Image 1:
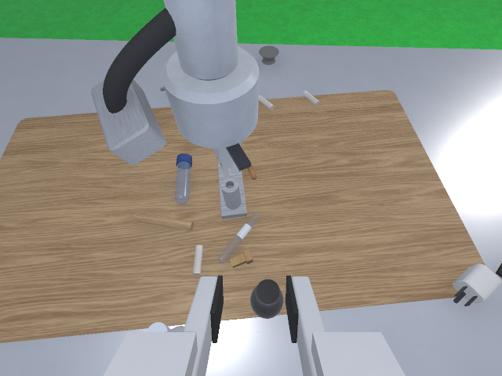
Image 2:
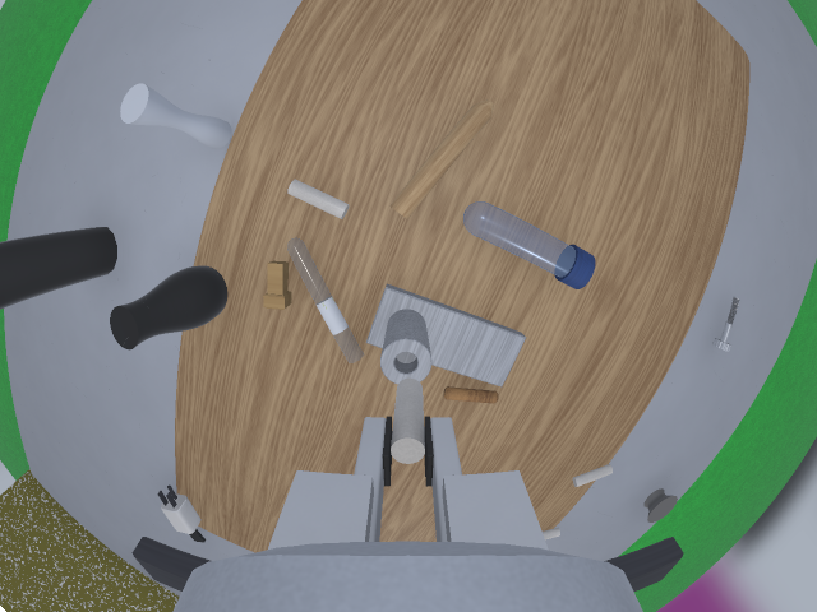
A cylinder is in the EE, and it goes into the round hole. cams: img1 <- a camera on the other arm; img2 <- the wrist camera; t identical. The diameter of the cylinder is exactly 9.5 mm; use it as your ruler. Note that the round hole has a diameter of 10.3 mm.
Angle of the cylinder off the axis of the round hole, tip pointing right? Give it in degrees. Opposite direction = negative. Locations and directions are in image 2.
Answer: 1
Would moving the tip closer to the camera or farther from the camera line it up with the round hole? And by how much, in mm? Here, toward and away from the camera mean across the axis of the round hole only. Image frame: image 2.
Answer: 0.5 mm farther
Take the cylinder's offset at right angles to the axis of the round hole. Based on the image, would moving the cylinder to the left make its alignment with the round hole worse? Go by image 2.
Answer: No
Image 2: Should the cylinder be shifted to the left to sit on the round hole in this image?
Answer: Yes
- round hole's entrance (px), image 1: (229, 184)
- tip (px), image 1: (226, 173)
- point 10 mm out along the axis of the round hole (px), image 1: (228, 180)
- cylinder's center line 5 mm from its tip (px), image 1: (226, 170)
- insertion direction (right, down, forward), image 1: [0.02, 0.50, 0.86]
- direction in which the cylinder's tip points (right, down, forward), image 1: [0.01, 0.49, 0.87]
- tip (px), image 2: (409, 389)
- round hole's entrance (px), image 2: (406, 363)
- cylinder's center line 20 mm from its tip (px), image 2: (408, 419)
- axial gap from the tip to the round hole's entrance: 24.8 mm
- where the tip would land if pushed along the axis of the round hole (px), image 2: (409, 362)
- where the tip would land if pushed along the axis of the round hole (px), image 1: (228, 183)
